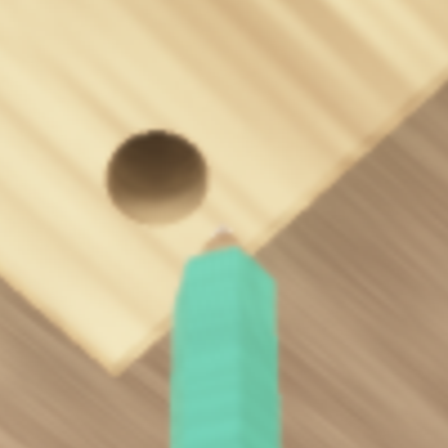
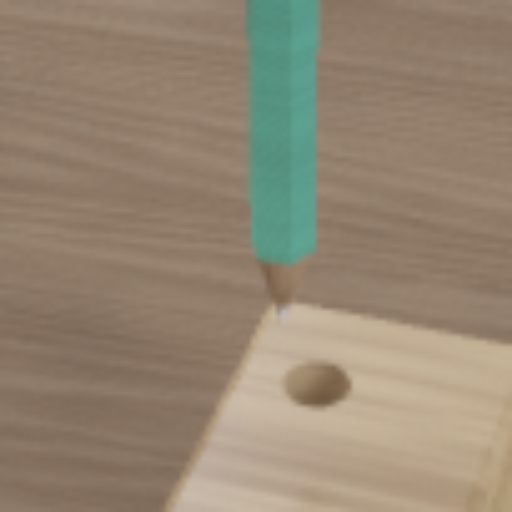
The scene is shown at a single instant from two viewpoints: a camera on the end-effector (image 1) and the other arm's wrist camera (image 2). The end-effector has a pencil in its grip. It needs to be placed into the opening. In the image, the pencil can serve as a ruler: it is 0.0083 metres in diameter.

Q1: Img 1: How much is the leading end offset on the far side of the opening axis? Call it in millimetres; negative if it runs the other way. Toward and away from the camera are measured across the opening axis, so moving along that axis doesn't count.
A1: -1.5
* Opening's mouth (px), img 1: (157, 178)
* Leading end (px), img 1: (223, 230)
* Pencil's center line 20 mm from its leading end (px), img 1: (223, 340)
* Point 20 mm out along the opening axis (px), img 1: (153, 278)
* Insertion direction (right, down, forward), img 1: [0.01, -0.51, 0.86]
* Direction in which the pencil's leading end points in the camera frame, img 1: [0.01, -0.51, 0.86]
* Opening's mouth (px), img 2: (316, 384)
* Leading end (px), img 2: (282, 320)
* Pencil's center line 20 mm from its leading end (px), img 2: (282, 185)
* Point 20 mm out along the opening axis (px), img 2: (318, 259)
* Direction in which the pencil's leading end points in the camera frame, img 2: [0.00, 0.69, 0.72]
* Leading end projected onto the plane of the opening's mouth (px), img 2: (282, 403)
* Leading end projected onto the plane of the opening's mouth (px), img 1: (222, 164)
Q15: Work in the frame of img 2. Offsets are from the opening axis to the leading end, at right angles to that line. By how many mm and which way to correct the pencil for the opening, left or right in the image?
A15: 4.4 mm right
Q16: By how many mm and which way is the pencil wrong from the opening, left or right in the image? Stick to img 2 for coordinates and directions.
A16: 4.4 mm left
